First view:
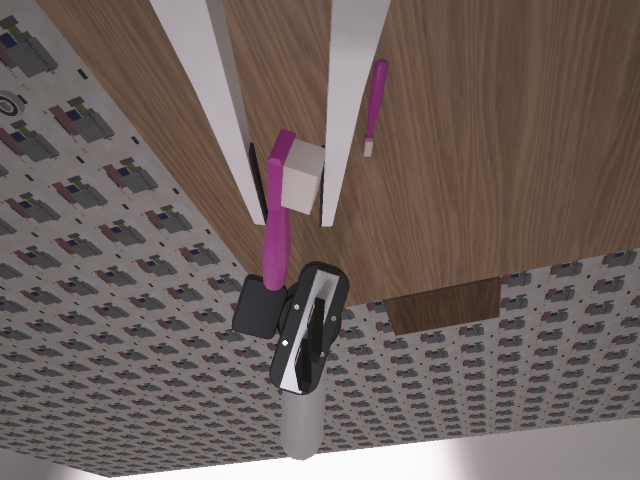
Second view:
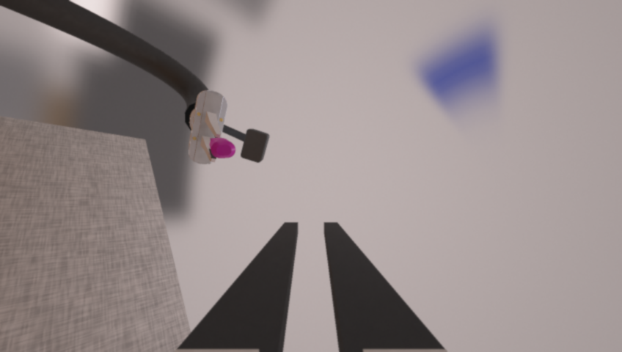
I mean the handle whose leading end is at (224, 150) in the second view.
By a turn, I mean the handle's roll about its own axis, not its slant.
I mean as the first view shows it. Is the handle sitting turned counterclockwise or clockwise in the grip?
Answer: clockwise
